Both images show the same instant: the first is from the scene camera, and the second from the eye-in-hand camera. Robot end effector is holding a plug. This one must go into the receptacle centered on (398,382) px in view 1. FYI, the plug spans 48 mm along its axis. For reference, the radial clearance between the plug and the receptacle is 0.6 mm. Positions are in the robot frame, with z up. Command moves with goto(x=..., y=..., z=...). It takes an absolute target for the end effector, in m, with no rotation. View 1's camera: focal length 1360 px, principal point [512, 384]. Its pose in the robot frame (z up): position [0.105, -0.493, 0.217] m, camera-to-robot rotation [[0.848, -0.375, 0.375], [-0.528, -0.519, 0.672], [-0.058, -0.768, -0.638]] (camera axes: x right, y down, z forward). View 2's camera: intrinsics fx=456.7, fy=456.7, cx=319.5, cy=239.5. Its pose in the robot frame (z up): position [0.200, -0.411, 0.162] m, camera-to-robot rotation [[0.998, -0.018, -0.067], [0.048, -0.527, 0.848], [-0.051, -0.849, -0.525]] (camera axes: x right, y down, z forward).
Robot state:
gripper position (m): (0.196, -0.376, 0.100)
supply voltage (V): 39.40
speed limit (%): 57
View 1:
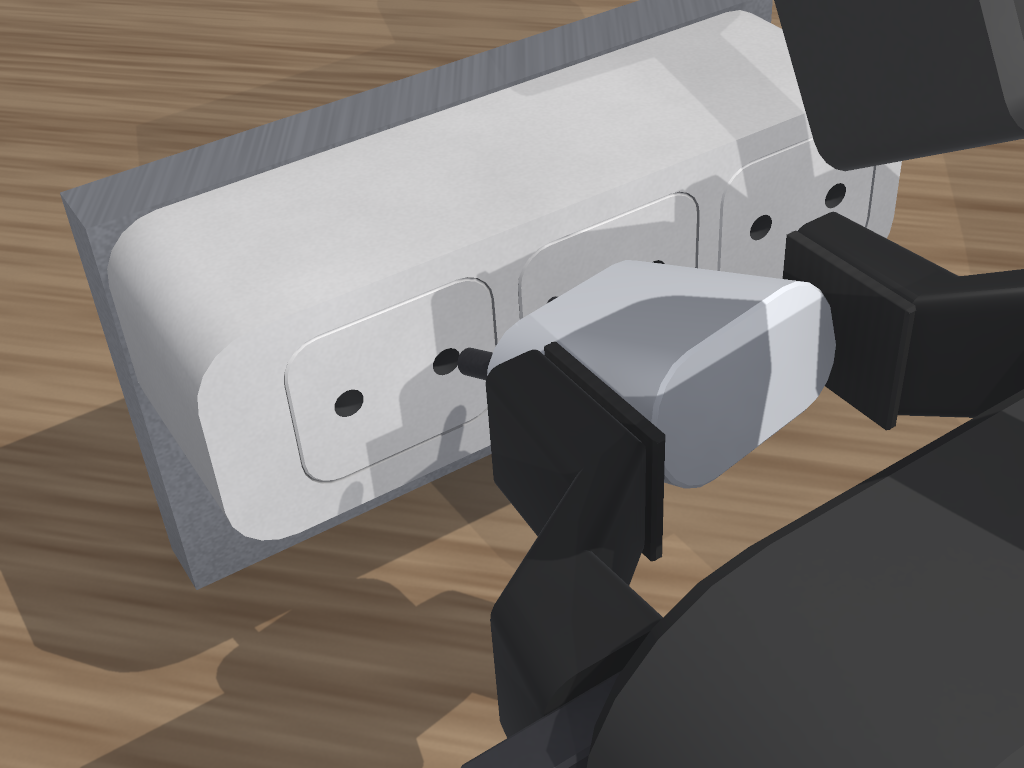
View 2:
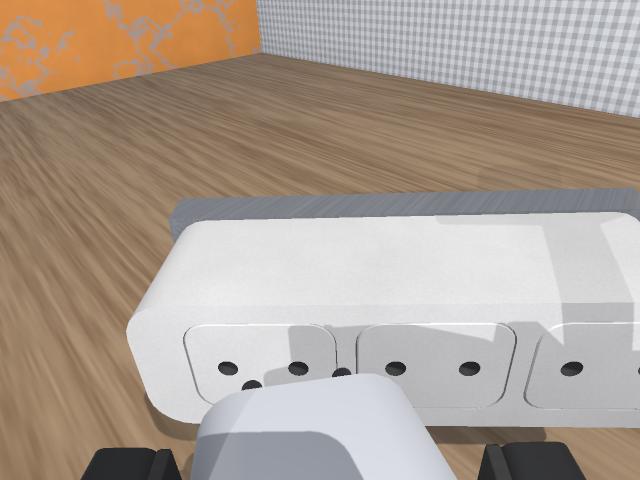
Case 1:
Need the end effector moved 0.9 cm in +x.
goto(x=0.205, y=-0.376, z=0.100)
